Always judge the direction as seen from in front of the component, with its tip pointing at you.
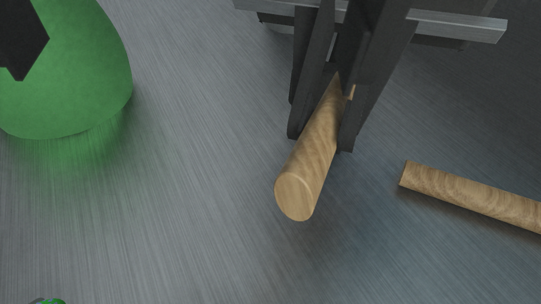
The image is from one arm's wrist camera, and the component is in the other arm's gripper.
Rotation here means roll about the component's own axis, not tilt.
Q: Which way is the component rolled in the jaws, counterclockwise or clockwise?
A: counterclockwise
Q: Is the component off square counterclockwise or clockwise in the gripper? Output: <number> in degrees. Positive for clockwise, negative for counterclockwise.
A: -17
